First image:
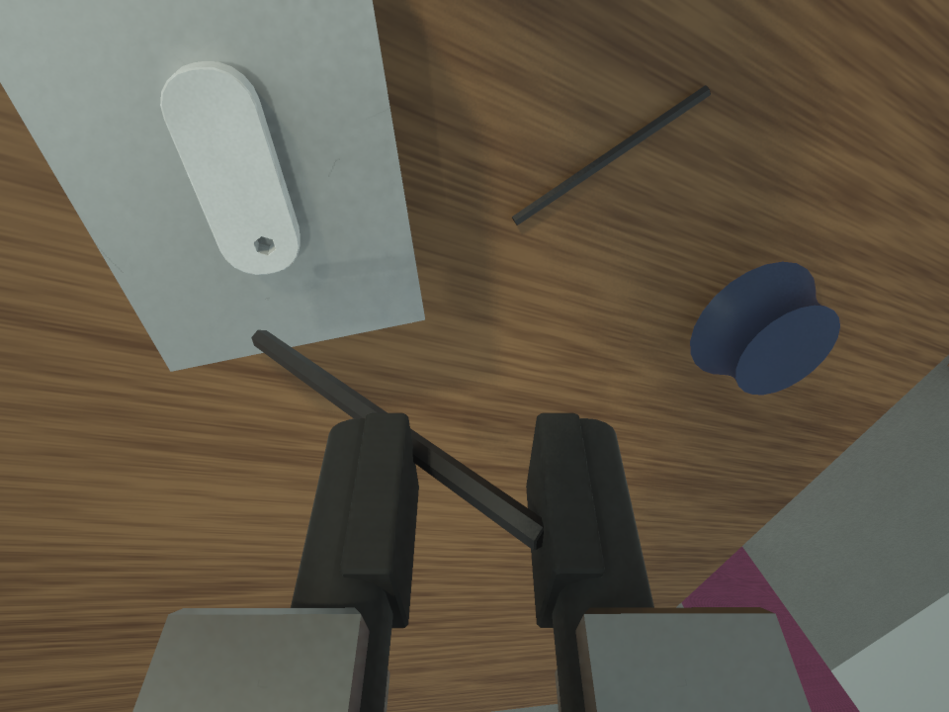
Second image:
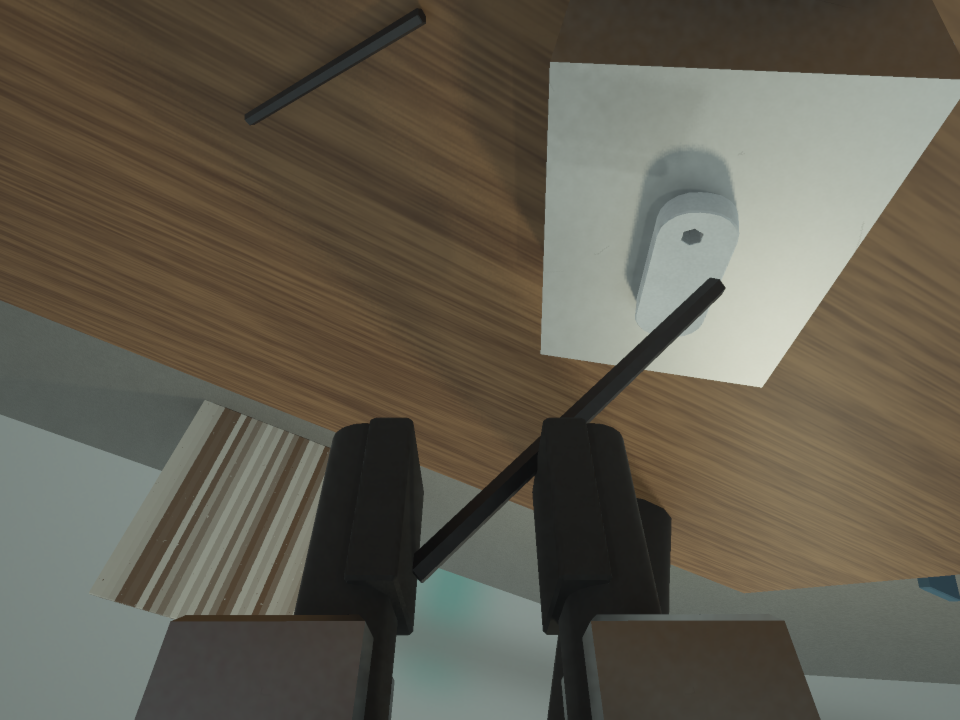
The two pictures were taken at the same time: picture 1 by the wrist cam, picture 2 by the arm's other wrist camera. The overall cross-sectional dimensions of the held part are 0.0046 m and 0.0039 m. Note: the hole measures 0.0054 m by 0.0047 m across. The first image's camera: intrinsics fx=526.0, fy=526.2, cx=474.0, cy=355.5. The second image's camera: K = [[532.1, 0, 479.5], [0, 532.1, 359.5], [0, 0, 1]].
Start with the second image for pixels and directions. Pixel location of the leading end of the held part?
(716, 285)
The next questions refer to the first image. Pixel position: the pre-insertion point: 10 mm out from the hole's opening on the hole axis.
(262, 264)
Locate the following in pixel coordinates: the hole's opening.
(264, 246)
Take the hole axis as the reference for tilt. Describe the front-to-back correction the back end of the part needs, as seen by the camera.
Leaning away from the camera
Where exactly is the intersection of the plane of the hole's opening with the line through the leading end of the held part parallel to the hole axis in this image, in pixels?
(266, 282)
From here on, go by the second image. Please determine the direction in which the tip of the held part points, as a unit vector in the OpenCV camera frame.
[0.73, -0.60, 0.33]
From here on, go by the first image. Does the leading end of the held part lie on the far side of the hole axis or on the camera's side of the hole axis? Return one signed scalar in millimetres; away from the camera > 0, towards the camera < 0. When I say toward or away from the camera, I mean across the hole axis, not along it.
10.8
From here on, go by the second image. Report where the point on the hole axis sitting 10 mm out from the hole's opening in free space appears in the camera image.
(691, 265)
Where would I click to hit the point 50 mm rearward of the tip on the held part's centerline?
(553, 440)
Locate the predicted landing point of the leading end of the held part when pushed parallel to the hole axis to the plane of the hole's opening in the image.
(716, 204)
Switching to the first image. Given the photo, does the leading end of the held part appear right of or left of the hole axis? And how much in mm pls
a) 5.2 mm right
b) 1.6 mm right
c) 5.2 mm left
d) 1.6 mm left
b
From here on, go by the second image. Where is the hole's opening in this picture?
(692, 237)
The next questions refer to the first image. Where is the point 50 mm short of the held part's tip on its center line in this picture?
(397, 435)
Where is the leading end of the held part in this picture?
(259, 337)
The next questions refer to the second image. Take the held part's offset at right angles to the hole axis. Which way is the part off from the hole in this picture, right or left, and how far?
Right, 5.3 mm
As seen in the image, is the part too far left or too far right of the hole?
Too far right
